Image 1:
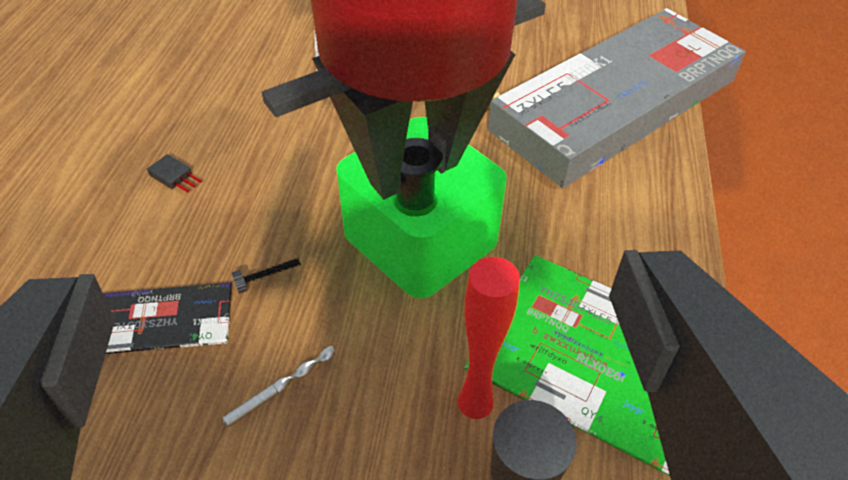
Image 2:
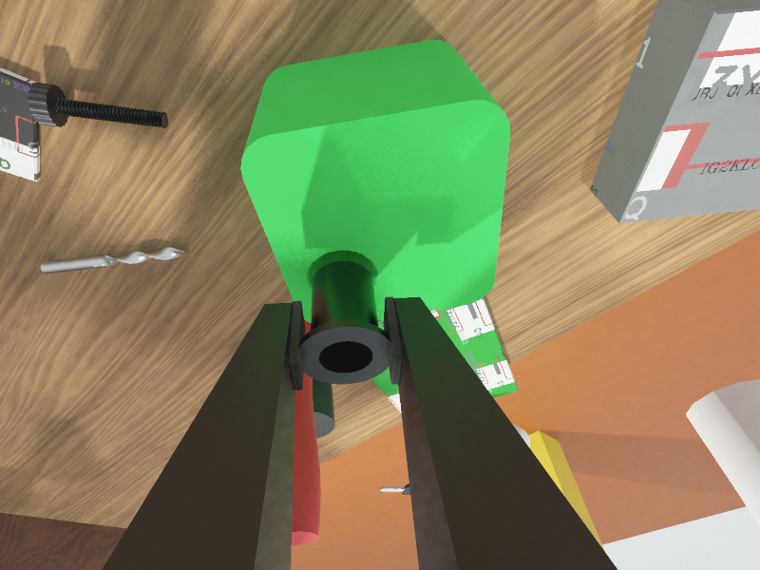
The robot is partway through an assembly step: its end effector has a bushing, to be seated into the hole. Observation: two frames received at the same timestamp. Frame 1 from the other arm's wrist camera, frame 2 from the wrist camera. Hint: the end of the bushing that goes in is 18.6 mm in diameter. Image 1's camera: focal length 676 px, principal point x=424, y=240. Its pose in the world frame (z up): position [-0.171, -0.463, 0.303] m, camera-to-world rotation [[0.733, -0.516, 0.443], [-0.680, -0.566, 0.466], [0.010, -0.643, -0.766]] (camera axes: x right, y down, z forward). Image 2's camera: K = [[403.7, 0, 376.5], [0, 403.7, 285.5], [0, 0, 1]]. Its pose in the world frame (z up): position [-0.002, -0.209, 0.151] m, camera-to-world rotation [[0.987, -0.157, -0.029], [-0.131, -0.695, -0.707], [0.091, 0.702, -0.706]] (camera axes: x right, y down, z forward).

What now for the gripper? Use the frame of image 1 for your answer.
It's lined up and straight, so guide it straight in.
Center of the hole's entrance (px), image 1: x=415, y=200
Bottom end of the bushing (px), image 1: x=415, y=196
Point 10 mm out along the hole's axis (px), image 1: x=415, y=186
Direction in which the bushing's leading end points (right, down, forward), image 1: [-0.01, 0.64, 0.77]
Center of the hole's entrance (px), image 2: x=342, y=277
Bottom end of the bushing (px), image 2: x=342, y=283
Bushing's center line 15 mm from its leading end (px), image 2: x=344, y=321
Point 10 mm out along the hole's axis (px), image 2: x=343, y=300
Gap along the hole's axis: 3 mm
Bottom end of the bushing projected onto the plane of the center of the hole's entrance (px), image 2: x=342, y=277
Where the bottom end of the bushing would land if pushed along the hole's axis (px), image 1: x=415, y=200
